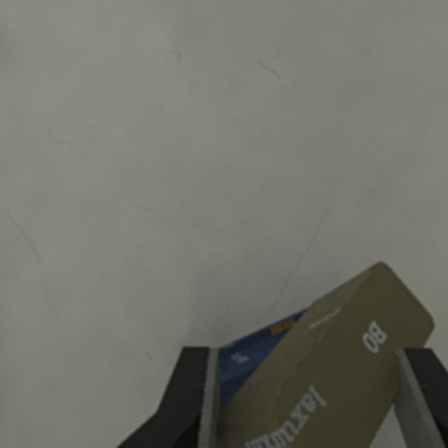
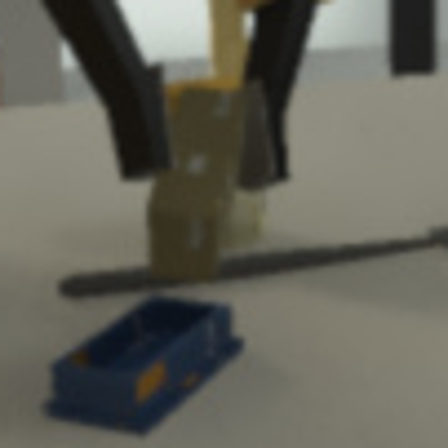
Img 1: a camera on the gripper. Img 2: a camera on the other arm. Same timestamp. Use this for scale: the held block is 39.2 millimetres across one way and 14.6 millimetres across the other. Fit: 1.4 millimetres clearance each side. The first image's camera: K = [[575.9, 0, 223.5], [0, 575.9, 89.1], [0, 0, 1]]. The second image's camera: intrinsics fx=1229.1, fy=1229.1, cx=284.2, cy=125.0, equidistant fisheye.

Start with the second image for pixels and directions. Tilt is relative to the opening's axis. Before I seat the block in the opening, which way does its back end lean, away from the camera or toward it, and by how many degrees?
Toward the camera, by 30 degrees.
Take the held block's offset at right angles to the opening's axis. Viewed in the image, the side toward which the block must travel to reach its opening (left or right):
Left
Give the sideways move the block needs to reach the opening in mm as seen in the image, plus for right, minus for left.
-13.2 mm
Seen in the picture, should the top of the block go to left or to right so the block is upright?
left
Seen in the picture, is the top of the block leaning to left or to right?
right
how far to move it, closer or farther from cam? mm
closer, 3.9 mm
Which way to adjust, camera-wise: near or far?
Near.
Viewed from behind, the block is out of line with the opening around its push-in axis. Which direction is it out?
Counterclockwise
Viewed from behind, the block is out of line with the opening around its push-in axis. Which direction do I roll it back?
Clockwise
